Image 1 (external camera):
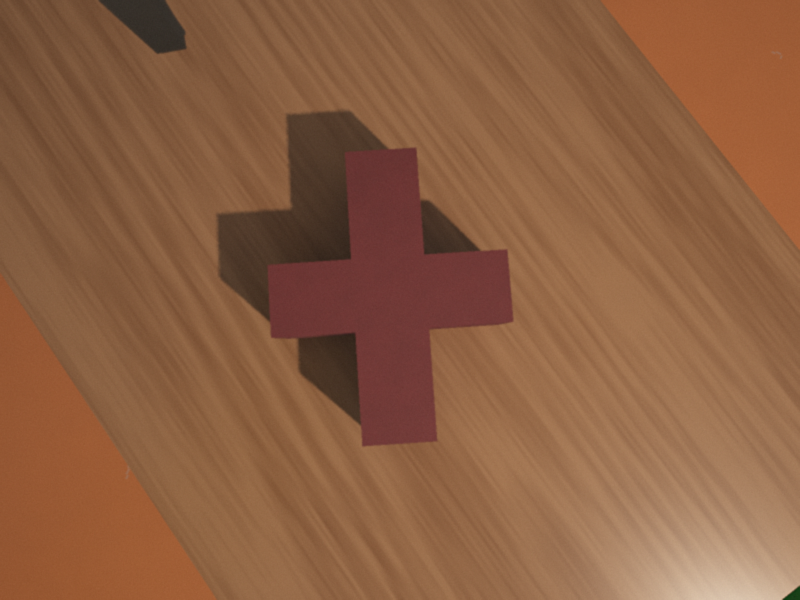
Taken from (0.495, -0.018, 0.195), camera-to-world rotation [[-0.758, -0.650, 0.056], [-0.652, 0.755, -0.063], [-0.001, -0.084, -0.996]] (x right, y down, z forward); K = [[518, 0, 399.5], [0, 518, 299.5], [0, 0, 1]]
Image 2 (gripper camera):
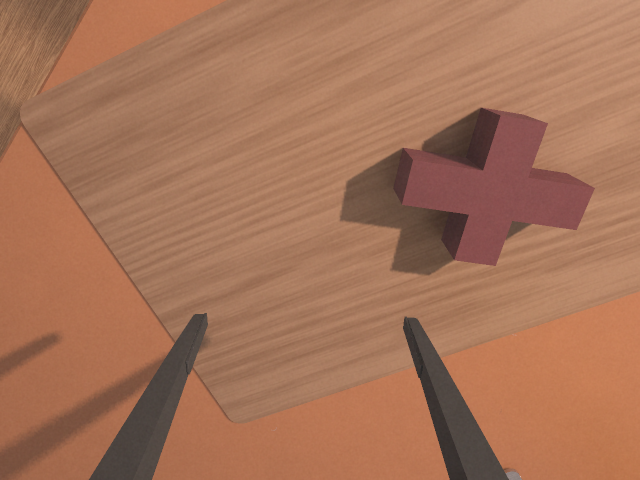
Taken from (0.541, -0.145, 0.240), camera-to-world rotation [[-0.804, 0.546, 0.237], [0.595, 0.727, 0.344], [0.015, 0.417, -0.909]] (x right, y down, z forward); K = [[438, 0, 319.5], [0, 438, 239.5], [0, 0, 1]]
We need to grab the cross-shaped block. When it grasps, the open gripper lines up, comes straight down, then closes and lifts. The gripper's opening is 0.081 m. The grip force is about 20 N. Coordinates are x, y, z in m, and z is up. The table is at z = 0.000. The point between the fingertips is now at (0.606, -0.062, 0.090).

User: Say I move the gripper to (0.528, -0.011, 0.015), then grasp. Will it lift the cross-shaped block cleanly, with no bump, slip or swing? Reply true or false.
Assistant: true

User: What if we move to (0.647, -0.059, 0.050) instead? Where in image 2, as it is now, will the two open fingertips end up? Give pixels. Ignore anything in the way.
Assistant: (168, 316) and (325, 319)

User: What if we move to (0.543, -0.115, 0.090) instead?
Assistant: (238, 116) and (479, 123)
